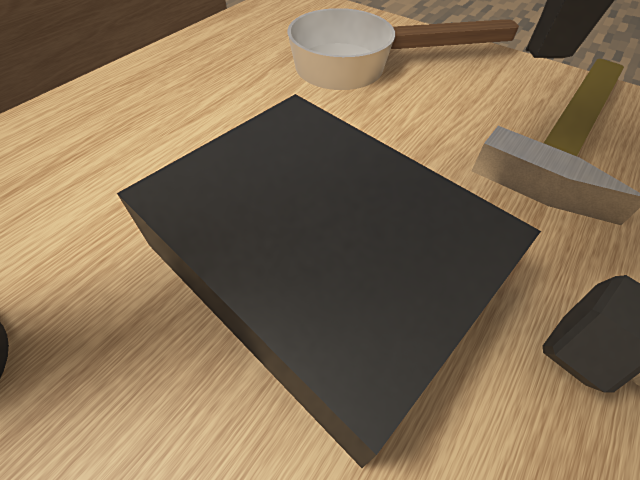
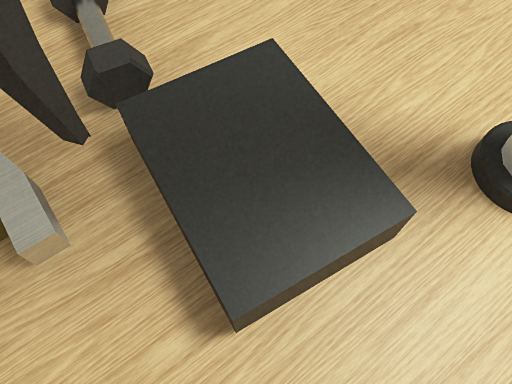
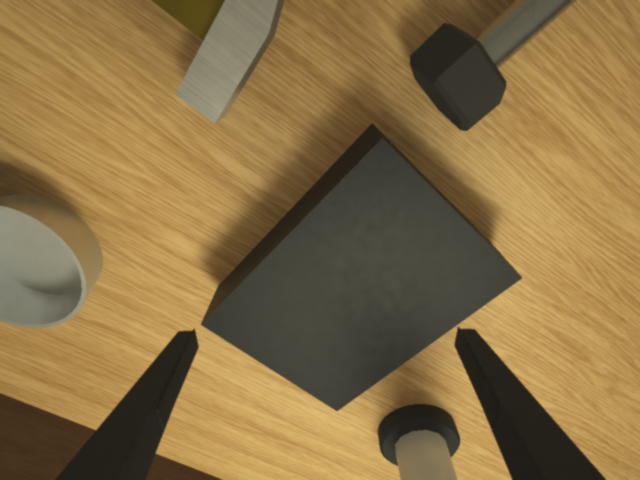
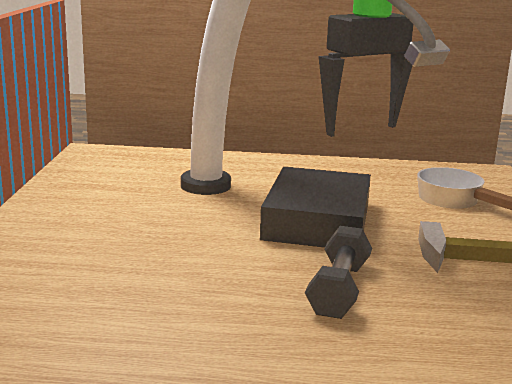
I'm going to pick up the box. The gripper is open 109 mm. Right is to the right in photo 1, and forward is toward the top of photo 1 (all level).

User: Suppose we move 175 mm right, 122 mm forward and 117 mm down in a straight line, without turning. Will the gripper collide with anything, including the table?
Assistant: No.
